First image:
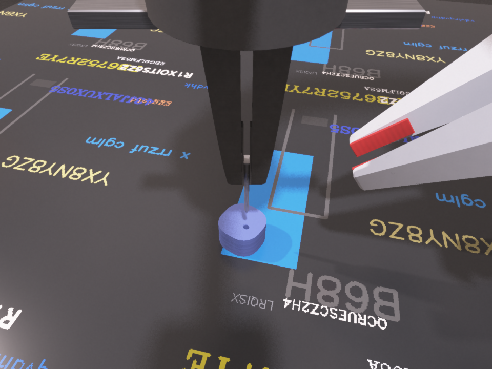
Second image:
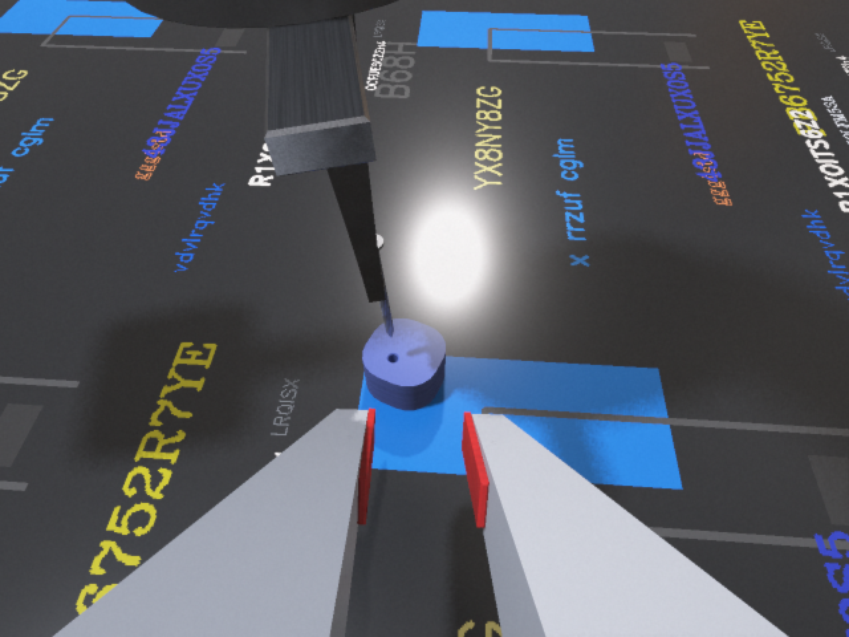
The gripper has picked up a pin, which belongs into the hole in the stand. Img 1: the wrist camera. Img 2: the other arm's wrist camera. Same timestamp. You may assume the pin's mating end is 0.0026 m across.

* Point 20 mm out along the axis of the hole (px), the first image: [246, 202]
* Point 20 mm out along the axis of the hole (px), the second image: [389, 319]
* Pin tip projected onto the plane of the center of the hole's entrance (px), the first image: [246, 226]
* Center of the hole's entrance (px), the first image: [246, 226]
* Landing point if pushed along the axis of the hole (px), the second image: [393, 358]
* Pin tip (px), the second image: [391, 337]
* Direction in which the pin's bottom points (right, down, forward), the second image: [0.08, 0.62, 0.78]
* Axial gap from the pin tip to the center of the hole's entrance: 11.2 mm
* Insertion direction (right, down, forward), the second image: [0.00, 0.62, 0.79]
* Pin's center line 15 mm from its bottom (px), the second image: [385, 306]

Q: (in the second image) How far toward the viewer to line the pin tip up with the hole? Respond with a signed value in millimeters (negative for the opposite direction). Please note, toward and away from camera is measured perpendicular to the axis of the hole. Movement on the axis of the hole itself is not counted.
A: 0.0
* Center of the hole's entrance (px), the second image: [393, 358]
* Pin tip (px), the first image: [246, 213]

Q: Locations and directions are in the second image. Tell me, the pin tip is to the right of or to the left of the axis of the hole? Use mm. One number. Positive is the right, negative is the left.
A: 0.0
